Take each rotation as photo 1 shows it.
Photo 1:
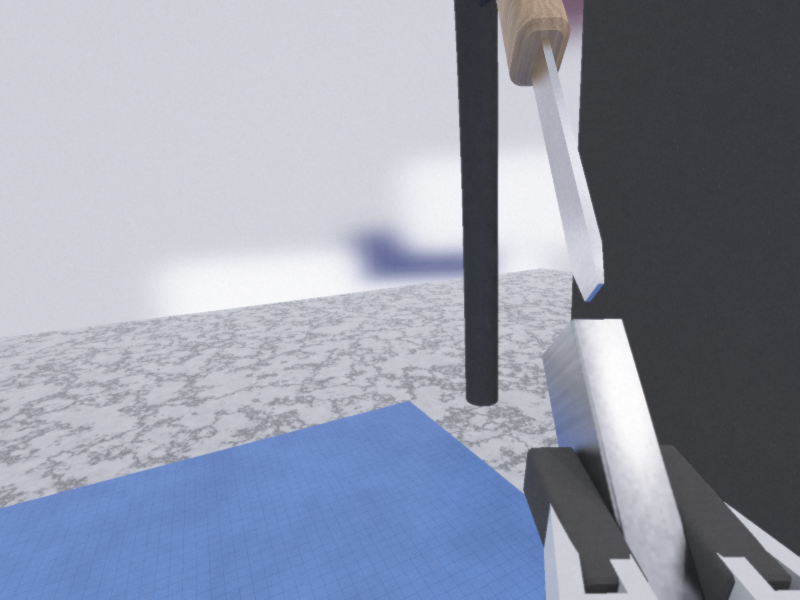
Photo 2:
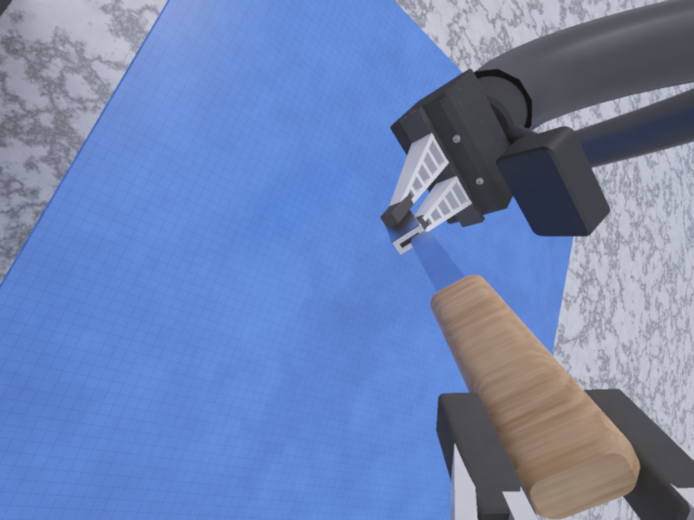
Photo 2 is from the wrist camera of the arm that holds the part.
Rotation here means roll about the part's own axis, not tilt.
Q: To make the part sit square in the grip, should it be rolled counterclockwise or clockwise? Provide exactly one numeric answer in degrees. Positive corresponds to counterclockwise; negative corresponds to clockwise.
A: 30
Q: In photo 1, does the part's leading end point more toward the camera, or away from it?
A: toward
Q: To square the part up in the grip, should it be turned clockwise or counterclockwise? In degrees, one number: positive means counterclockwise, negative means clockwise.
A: 30
